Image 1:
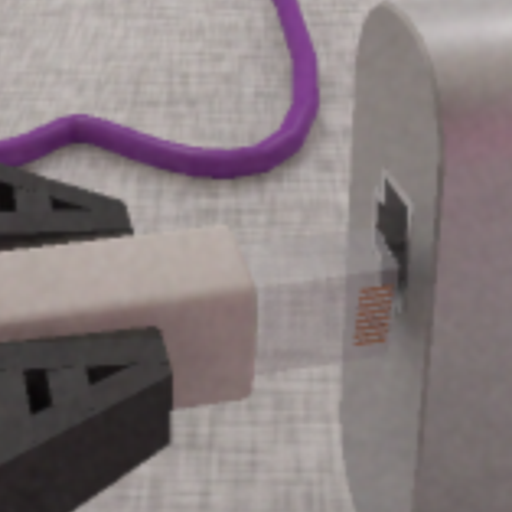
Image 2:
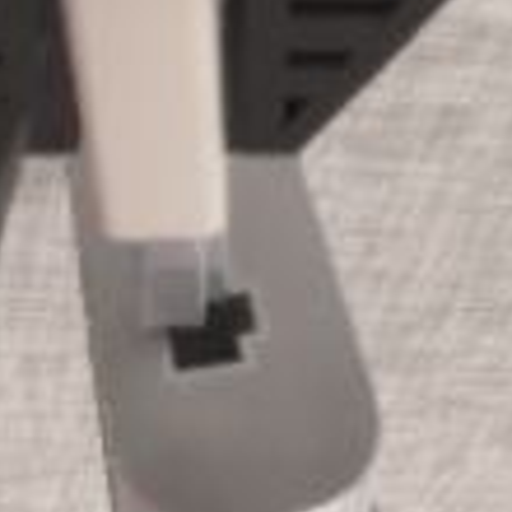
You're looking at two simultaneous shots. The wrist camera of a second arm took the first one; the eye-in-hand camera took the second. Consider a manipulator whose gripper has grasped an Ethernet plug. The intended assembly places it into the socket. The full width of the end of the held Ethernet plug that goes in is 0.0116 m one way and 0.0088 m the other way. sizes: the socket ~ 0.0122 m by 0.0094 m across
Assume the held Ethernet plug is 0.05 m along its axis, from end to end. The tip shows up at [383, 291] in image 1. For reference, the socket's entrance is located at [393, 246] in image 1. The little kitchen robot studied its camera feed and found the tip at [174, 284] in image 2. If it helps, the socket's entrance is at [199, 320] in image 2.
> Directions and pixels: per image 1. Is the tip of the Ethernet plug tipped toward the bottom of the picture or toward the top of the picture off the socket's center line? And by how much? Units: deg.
1.4° up
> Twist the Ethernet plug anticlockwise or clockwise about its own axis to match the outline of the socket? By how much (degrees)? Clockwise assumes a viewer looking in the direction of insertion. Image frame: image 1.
10.9° anticlockwise
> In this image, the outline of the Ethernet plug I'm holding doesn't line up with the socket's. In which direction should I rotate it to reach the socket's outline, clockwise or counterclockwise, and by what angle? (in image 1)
Counterclockwise, 10.9°.
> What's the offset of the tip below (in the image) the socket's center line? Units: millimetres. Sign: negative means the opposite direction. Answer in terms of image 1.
4.5
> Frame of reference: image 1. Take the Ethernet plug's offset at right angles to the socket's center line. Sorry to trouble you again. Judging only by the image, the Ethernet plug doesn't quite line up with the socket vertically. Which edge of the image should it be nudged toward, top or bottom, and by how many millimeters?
Top, 4.5 mm
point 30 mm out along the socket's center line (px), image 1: [99, 277]
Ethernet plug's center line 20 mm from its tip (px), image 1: [191, 318]
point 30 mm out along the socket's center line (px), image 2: [193, 107]
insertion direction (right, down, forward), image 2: [0.00, 0.72, 0.69]
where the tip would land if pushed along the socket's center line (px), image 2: [175, 293]
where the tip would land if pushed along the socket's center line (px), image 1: [397, 290]
